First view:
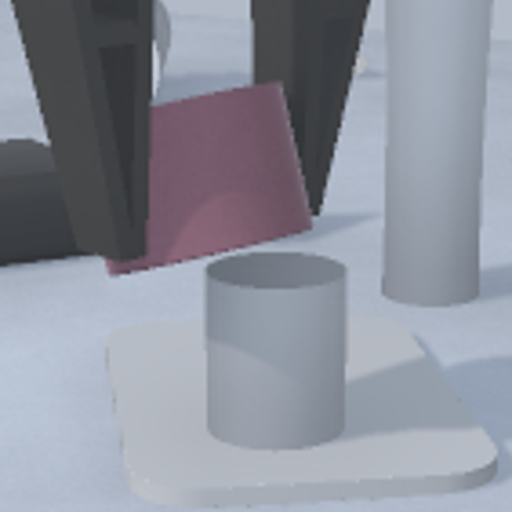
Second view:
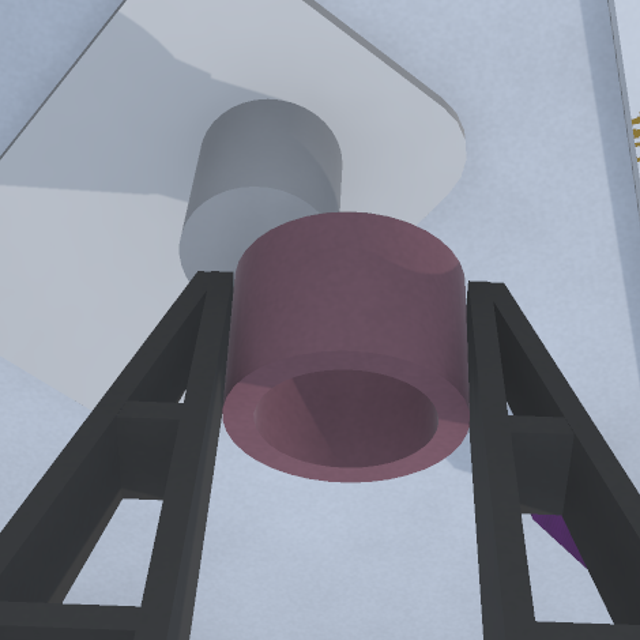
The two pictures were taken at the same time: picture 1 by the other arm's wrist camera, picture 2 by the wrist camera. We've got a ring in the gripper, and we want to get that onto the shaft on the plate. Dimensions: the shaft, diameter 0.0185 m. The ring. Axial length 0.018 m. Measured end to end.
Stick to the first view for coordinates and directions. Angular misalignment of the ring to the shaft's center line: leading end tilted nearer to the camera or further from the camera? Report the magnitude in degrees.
13° nearer
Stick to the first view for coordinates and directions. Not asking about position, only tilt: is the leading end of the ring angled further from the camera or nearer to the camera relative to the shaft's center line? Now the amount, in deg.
13° nearer
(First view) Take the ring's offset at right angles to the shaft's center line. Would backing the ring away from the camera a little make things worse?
No
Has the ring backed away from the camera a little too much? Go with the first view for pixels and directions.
No
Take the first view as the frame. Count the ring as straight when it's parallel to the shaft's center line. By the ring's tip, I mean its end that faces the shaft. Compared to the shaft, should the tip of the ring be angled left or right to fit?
Left.
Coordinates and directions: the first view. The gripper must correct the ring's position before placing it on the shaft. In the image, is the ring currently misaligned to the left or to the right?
To the left
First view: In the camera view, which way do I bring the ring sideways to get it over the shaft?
To the right
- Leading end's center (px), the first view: (211, 252)
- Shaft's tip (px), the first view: (276, 269)
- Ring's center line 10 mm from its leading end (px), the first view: (193, 173)
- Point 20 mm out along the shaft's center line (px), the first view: (276, 115)
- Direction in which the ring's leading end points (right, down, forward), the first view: [0.22, 0.97, 0.09]
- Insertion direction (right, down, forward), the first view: [-0.01, 0.95, 0.30]
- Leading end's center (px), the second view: (350, 284)
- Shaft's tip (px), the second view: (258, 254)
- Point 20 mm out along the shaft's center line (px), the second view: (243, 360)
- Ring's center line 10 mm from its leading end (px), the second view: (348, 356)
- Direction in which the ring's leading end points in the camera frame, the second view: [0.02, -0.78, 0.63]
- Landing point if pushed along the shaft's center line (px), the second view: (350, 264)
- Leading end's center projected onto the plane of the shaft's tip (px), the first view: (211, 284)
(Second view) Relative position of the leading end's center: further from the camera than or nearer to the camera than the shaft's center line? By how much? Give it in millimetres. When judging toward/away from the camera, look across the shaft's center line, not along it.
0.2 mm further
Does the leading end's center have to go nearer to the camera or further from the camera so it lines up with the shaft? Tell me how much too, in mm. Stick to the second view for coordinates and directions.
0.2 mm nearer
